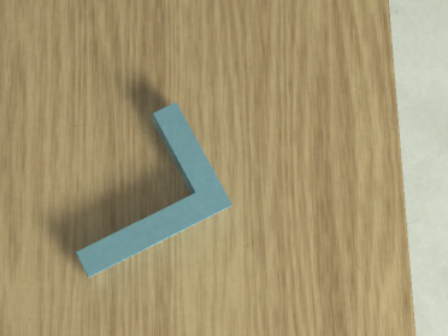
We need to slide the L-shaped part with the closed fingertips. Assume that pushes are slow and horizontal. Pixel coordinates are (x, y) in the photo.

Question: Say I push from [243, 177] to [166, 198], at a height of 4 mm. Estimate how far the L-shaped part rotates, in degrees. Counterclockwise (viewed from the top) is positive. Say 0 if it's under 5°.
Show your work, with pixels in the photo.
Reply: In the photo, it goes mostly left.
The center of mass is at [164, 199].
The push's line passes through the center of mass.
Pushing left, through the center of mass, slides it with almost no turn.
Answer: 0
